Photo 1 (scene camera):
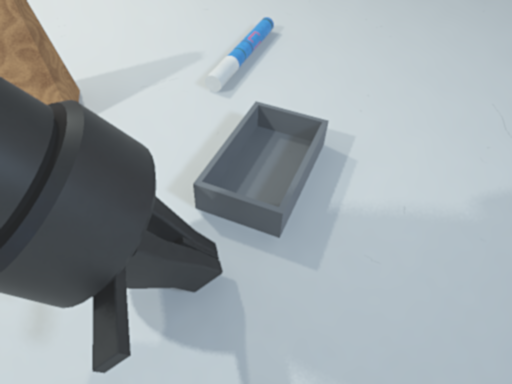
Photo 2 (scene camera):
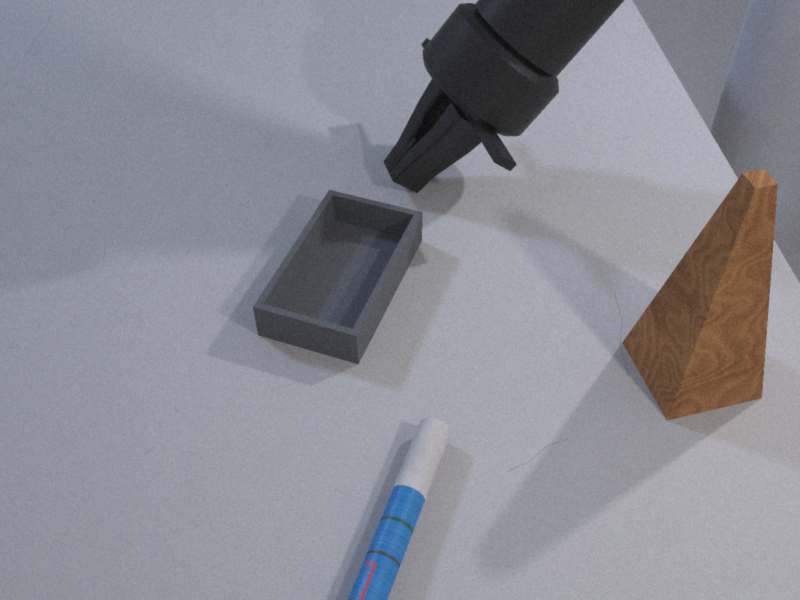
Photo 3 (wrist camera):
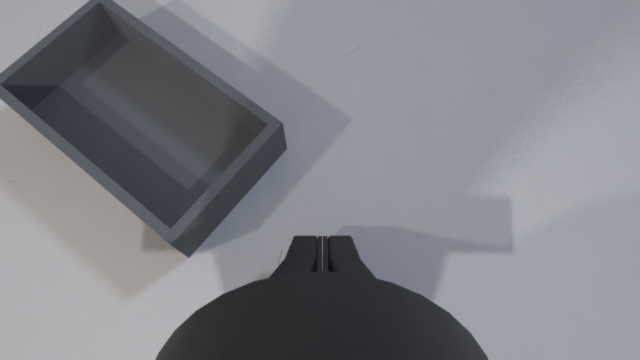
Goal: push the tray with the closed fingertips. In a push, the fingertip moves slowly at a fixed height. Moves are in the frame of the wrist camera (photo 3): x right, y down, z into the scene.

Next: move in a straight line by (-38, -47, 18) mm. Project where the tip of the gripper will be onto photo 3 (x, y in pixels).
(228, 138)

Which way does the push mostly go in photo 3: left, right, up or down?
up

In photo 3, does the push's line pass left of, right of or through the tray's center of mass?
Right of it

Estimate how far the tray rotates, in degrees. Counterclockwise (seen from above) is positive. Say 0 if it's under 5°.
13
